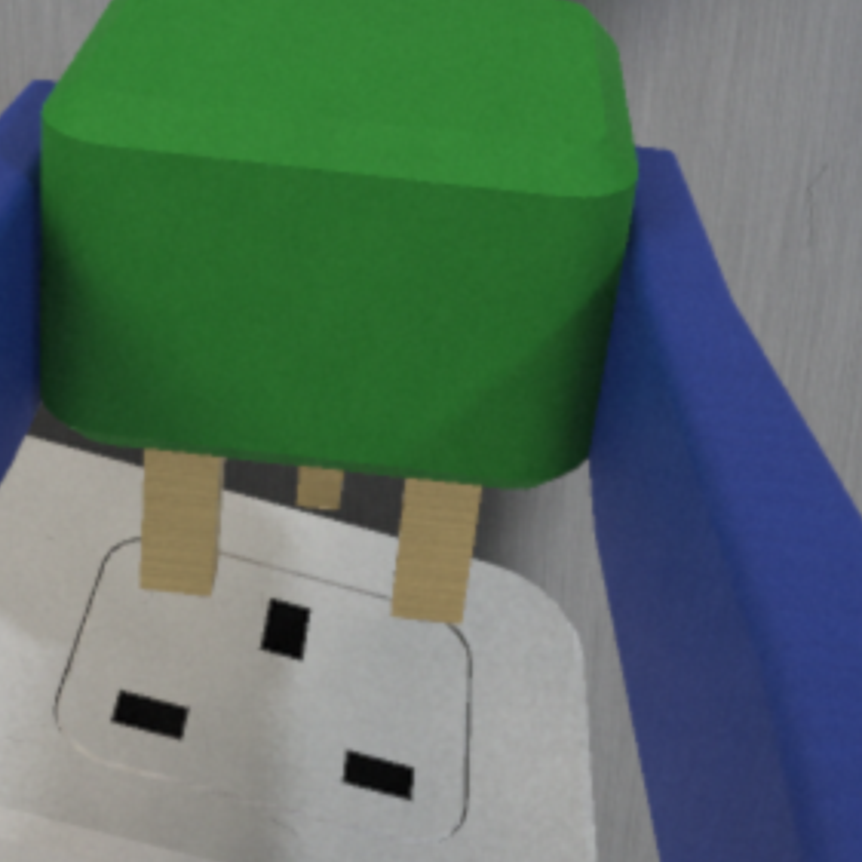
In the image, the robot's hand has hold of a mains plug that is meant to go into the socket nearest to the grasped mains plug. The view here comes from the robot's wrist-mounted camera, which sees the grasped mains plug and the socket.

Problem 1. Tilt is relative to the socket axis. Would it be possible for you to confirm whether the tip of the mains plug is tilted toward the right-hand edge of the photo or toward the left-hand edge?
It is tilted toward the right-hand edge.

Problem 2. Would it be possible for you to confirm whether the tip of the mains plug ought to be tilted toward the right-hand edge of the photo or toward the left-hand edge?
It ought to be tilted toward the left-hand edge.

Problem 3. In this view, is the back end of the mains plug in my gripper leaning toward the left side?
Yes

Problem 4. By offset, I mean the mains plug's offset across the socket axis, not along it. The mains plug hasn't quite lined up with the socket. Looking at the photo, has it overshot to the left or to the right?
It has overshot to the left.

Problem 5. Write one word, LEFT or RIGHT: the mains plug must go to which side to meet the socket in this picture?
RIGHT
